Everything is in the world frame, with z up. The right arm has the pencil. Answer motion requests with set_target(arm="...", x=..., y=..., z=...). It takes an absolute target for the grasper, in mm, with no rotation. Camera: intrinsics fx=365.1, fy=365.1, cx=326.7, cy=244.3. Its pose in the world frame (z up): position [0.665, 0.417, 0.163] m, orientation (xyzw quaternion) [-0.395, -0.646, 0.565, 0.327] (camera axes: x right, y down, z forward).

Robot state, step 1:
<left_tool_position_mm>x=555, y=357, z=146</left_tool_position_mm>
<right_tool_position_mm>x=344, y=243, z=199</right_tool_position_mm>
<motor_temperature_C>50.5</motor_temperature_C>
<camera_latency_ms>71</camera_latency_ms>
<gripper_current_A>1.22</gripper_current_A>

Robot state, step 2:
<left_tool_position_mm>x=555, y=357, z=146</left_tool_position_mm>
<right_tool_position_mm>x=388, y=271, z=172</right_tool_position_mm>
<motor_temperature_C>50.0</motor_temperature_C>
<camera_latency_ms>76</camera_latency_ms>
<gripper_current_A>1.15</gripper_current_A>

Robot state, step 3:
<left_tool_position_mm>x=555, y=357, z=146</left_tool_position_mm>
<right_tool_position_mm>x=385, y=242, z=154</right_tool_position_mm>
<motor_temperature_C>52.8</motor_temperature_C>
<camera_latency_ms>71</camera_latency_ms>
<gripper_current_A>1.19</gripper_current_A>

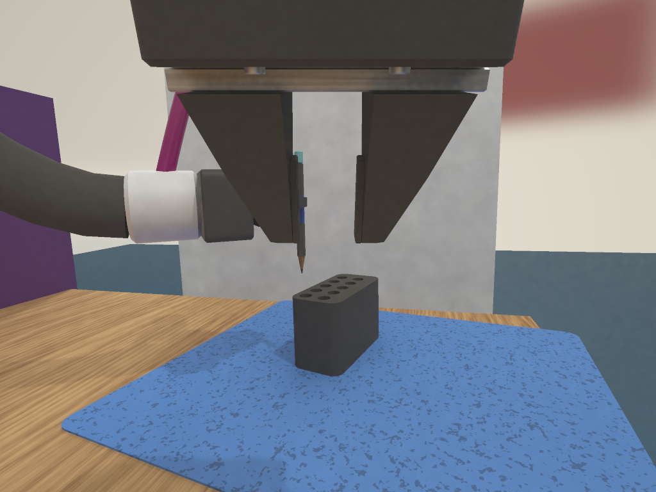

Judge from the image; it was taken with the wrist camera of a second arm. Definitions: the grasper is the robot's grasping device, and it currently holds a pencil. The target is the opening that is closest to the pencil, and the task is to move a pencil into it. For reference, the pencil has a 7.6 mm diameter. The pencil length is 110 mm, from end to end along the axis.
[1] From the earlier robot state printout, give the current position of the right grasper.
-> x=385, y=242, z=154
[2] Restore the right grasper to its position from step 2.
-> set_target(arm="right", x=388, y=271, z=172)
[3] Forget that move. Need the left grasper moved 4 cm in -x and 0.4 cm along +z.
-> set_target(arm="left", x=515, y=357, z=150)
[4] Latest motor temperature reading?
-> 52.8 C
